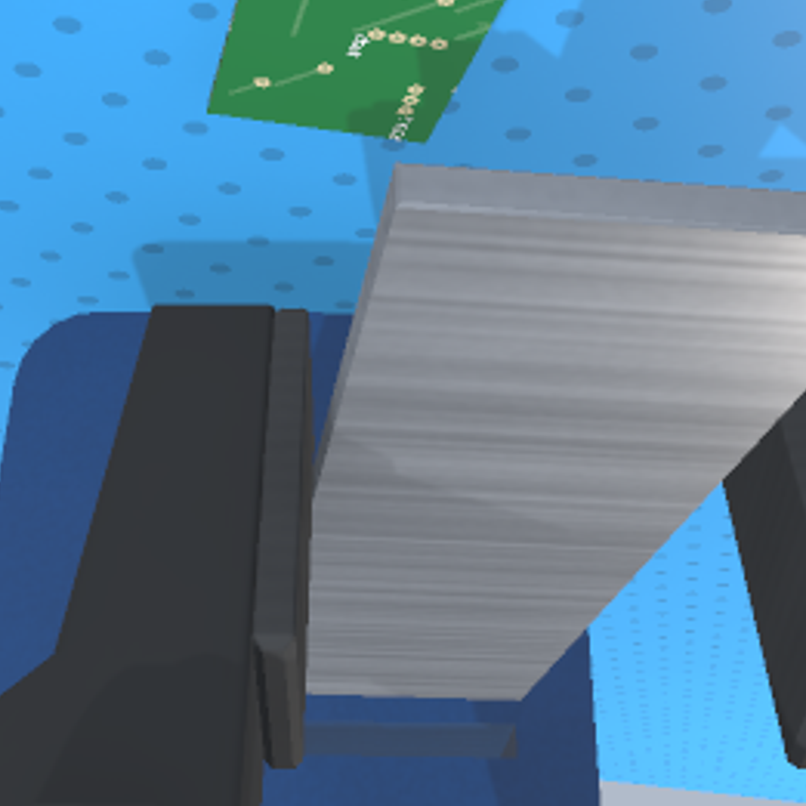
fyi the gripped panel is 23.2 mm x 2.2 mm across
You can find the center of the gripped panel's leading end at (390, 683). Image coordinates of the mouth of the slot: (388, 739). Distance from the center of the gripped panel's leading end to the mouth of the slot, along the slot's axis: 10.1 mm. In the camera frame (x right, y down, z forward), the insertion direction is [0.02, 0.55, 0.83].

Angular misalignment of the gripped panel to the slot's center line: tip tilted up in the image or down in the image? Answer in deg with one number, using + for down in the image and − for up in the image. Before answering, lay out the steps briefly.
Tip at (390, 683)
50 mm back along its center line: (511, 475)
If it were straight, that would be at (388, 525)
The difference has a component of 52.0 px up in the image
At about 17.09 px/mm, that's 52.0 / 17.09 = 3.0 mm
Its back end leans asin(3.0 / 50) = 3° that way, so its tip points down in the image
=> +3
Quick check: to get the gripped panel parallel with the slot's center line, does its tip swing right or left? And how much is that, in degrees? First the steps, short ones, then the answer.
Tip at (390, 683)
50 mm back along its center line: (511, 475)
If it were straight, that would be at (388, 525)
The difference has a component of 124.8 px right
At about 17.03 px/mm, that's 124.8 / 17.03 = 7.3 mm
Its back end leans asin(7.3 / 50) = 8° that way, so its tip points left
=> 8 deg right
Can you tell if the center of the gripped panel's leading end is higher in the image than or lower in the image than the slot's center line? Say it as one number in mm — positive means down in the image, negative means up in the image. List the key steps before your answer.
Tip at (390, 683), slot at (388, 739)
Gap along the axis ≈ 10.1 mm
Pushed straight in, it lands at (390, 703)
Its miss has a component of 35.7 px up in the image
Scale that way ≈ 11.65 px/mm
Offset = 35.7 / 11.65 = 3.1 mm
=> -3.1
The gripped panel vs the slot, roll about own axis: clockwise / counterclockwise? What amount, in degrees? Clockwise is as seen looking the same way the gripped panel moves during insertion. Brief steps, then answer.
Across its tip, its midline runs from (259, 679) to (519, 687)
Matched to the slot, that would run from (259, 677) to (519, 689)
So it's rolled about 1° counterclockwise
=> 1 deg counterclockwise
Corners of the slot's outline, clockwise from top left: (261, 720), (515, 723), (517, 757), (259, 754)
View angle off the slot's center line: 8 deg
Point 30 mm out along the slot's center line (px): (386, 678)
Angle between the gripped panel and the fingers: 76 deg
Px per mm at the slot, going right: 10.7
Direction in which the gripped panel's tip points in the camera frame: [-0.13, 0.60, 0.79]
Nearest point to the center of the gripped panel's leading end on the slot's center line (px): (387, 721)
